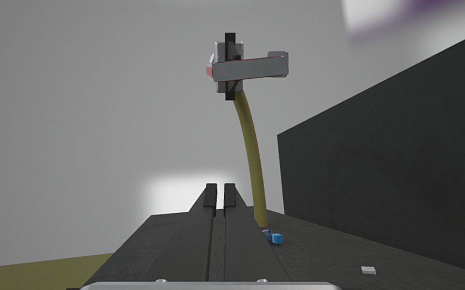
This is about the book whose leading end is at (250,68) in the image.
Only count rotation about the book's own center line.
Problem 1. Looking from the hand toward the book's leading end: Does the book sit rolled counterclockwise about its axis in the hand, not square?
No
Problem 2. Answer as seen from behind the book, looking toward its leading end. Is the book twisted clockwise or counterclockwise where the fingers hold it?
Clockwise
